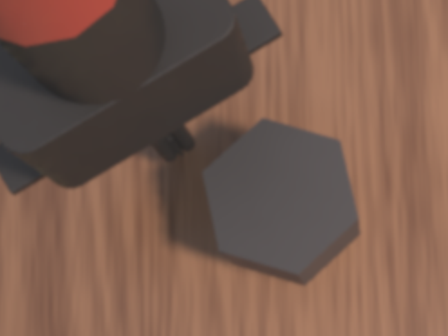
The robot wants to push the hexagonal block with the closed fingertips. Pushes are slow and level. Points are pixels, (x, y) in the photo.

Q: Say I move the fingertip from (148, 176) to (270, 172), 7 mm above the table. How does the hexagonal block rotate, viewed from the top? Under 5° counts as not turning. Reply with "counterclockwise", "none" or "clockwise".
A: clockwise
